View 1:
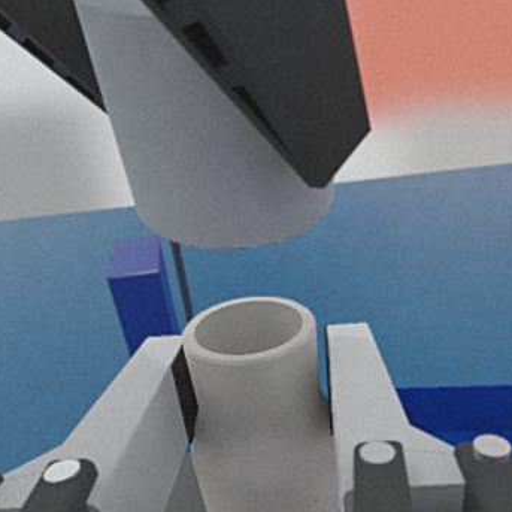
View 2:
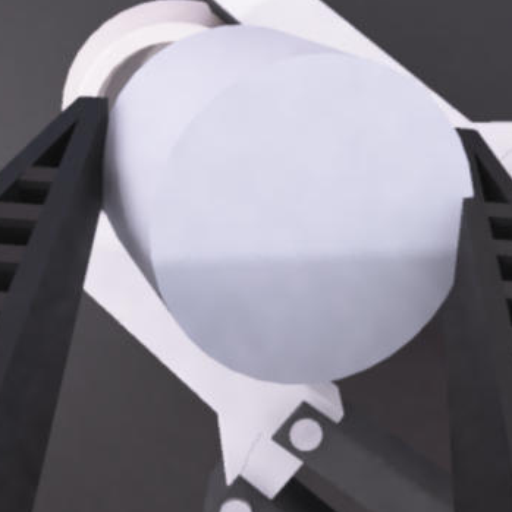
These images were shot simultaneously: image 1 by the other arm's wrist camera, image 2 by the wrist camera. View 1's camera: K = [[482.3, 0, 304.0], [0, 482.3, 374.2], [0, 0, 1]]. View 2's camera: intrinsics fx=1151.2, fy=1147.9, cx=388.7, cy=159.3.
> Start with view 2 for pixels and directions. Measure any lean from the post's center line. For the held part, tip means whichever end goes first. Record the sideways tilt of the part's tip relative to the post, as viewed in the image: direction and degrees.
Left, 13°
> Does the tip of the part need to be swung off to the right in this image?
Yes.
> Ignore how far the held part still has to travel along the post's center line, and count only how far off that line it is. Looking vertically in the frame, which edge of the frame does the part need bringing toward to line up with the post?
The top edge
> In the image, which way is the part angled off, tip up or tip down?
Tip up
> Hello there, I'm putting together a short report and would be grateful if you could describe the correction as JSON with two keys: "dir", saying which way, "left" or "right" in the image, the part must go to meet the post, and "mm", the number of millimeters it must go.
{"dir": "left", "mm": 7}
